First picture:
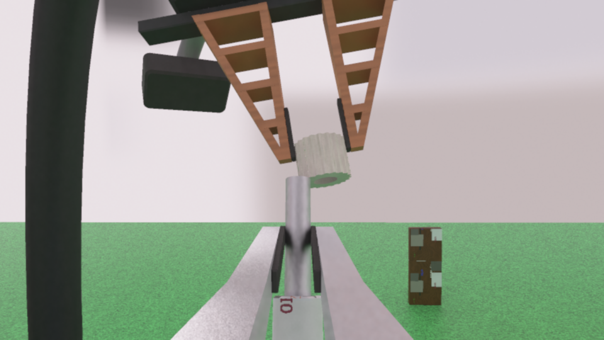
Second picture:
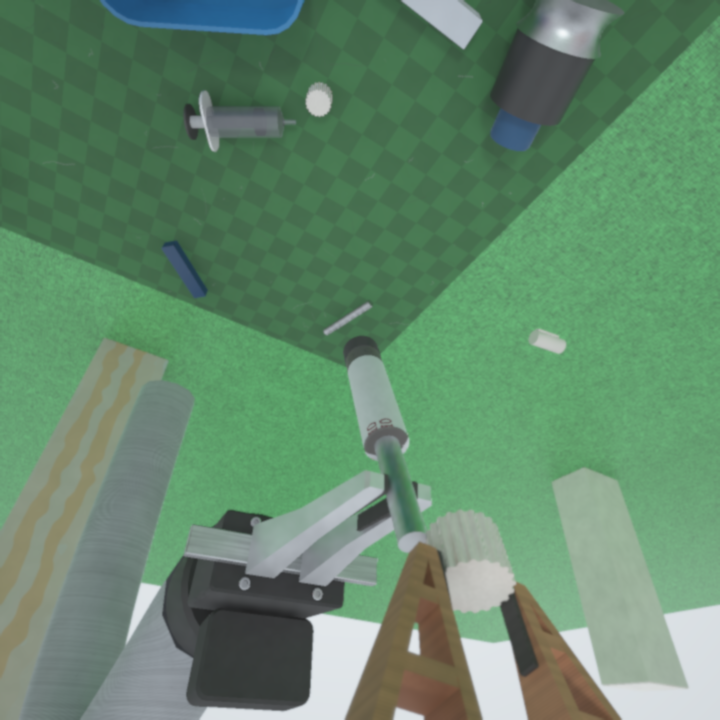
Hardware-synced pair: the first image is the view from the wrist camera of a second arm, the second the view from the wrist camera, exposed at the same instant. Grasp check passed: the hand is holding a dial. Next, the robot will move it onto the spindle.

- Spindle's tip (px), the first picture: (298, 179)
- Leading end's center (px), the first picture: (325, 180)
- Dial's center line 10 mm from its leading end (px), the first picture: (321, 154)
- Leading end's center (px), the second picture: (461, 536)
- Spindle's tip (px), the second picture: (413, 542)
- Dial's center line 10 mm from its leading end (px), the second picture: (469, 569)
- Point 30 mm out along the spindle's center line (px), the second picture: (448, 665)
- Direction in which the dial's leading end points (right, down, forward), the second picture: [0.00, -0.47, 0.88]
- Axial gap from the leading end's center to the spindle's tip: 1.6 mm
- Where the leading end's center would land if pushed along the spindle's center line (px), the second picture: (459, 531)
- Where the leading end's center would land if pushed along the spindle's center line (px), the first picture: (325, 184)
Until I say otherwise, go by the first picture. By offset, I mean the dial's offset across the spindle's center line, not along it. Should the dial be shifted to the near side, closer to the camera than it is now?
Yes
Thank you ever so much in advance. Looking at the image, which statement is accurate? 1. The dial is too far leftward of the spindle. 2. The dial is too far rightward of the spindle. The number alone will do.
2
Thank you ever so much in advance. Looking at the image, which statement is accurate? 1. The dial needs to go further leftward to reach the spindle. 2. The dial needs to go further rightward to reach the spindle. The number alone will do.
1
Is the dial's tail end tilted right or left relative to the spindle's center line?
Left
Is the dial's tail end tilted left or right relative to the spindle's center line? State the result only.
Left
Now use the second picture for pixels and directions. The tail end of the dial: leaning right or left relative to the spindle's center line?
Left
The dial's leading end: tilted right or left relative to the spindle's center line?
Right
